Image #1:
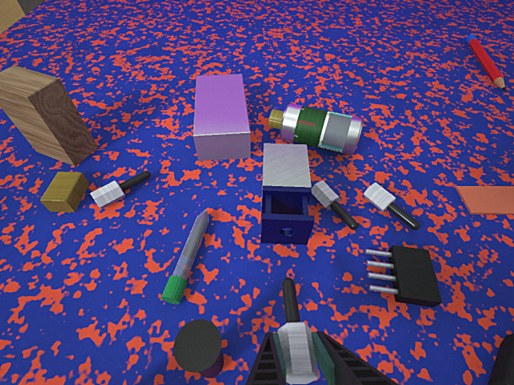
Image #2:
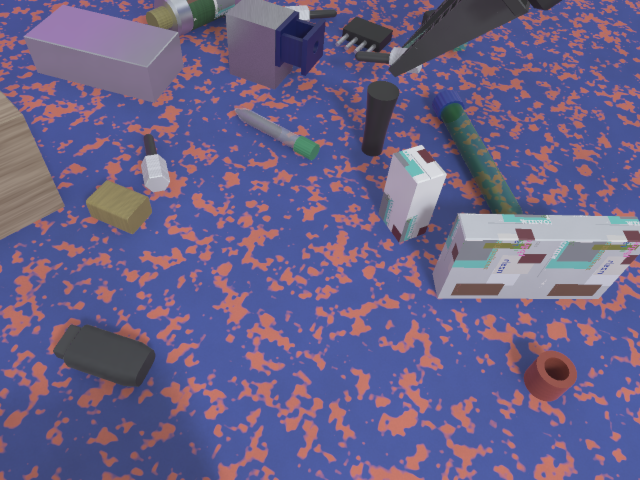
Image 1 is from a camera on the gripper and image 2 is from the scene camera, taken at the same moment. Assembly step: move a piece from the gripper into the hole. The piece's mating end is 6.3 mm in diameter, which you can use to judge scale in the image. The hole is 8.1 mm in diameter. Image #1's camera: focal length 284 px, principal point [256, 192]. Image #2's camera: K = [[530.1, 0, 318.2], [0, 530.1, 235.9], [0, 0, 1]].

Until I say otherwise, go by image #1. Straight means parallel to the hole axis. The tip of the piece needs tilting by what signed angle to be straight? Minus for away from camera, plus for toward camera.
+11°
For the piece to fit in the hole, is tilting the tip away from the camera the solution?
No
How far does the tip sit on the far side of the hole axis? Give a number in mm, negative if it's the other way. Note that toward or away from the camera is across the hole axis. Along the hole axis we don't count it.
-3.7
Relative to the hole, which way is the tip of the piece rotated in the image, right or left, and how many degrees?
Left, 5 degrees
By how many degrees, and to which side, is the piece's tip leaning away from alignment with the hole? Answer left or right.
5 degrees, left
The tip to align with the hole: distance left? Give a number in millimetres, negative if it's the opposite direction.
-0.6
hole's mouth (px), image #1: [287, 232]
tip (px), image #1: [287, 278]
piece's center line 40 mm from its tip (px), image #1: [299, 371]
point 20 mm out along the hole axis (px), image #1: [288, 265]
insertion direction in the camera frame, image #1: [0.04, -0.78, 0.63]
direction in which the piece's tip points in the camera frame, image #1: [-0.03, -0.64, 0.77]
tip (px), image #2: [355, 55]
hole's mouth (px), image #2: [316, 47]
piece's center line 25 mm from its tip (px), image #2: [393, 59]
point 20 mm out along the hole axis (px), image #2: [343, 56]
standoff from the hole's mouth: 28.3 mm
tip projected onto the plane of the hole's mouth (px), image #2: [315, 42]
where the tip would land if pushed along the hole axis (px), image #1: [285, 228]
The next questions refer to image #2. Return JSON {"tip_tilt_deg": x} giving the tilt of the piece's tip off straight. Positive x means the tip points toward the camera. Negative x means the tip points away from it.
{"tip_tilt_deg": -4}
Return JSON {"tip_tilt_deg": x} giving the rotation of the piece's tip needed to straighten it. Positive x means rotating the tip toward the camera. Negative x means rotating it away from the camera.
{"tip_tilt_deg": 4}
